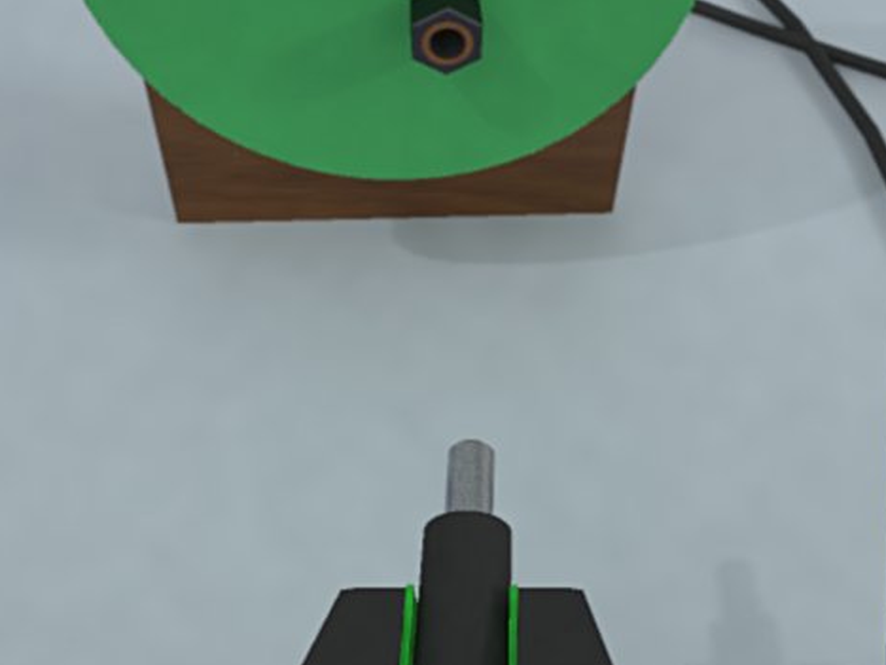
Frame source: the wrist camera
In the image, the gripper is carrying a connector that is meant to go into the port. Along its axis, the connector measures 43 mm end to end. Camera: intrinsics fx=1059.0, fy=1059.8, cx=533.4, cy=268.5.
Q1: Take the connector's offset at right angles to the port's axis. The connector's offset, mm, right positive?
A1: -1.9 mm
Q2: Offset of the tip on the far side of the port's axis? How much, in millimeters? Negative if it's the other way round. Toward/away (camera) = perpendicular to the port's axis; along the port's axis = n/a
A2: 2.4
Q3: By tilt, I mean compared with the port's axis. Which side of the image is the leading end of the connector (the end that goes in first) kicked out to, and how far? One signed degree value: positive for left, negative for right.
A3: -7°
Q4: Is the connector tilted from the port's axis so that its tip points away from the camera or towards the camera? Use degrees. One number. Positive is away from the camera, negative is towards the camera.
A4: 1
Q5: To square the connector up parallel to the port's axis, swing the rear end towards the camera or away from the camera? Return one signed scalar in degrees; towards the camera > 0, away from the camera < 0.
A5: -1
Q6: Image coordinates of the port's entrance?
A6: (447, 43)
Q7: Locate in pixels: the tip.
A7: (471, 448)
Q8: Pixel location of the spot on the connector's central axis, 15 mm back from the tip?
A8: (466, 566)
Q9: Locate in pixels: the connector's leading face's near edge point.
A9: (470, 439)
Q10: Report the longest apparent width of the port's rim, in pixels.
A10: 38
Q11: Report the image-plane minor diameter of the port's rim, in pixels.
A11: 31
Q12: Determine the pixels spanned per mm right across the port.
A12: 6.1
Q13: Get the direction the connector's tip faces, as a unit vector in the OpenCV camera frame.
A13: [0.00, -0.73, 0.68]
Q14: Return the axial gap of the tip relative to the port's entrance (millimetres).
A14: 76.0
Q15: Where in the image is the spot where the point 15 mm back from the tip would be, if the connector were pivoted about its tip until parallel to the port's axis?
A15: (482, 567)
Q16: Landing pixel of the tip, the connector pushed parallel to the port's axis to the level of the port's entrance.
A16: (437, 56)
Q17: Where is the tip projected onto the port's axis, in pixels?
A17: (486, 435)
